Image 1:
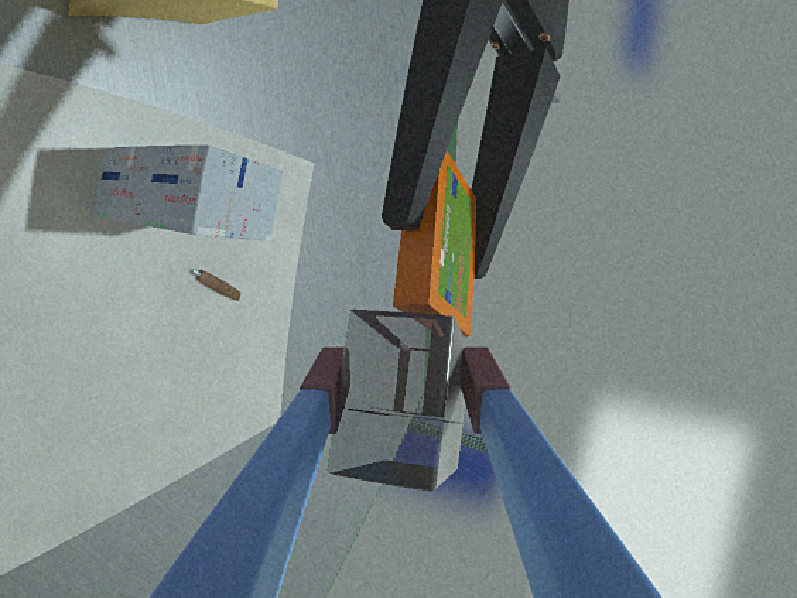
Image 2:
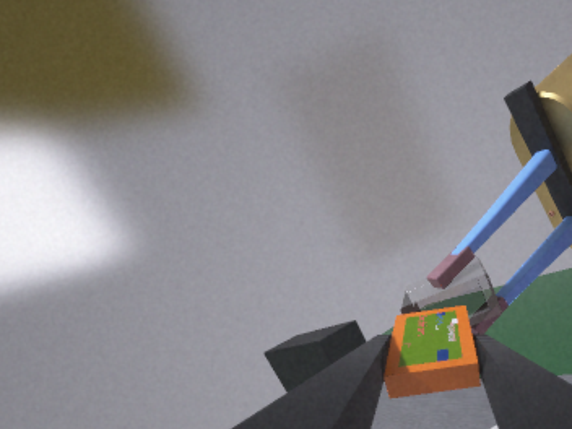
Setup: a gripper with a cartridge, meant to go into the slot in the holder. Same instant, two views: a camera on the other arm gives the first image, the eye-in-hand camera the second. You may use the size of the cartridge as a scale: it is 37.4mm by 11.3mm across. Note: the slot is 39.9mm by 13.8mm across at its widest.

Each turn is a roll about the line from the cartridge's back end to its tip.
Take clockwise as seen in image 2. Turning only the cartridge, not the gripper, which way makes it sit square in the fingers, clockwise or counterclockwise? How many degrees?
clockwise, 9°
